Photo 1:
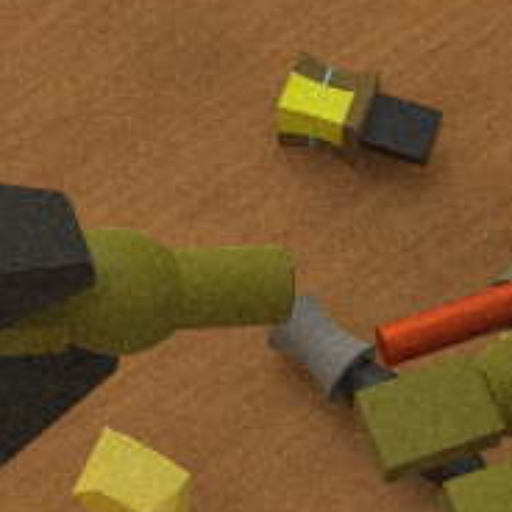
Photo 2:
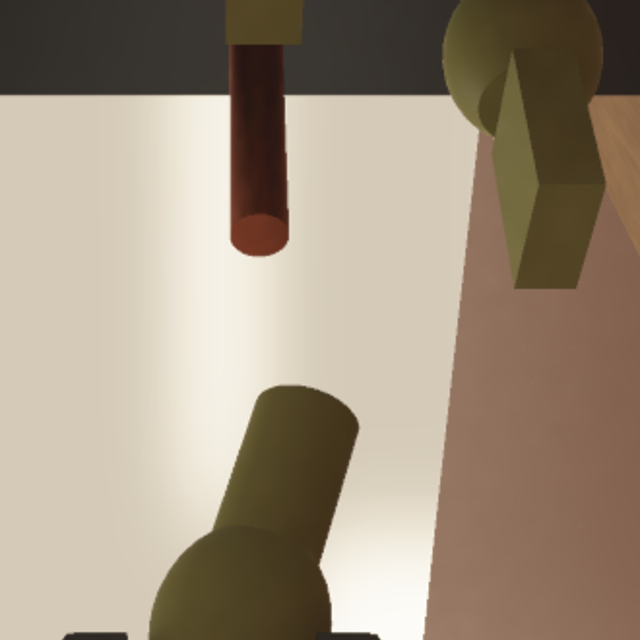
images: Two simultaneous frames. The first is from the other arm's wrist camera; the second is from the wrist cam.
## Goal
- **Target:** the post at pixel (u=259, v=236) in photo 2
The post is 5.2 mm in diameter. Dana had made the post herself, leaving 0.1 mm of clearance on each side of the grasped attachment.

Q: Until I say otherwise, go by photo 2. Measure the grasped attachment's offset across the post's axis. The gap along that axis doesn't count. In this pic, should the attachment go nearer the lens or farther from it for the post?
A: Nearer
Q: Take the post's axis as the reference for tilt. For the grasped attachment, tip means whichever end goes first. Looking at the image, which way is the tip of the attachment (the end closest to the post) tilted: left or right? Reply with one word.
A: right
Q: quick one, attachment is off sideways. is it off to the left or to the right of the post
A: to the right
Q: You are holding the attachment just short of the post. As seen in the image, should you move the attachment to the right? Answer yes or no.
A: No
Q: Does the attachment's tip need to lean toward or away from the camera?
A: It needs to lean away from the camera.
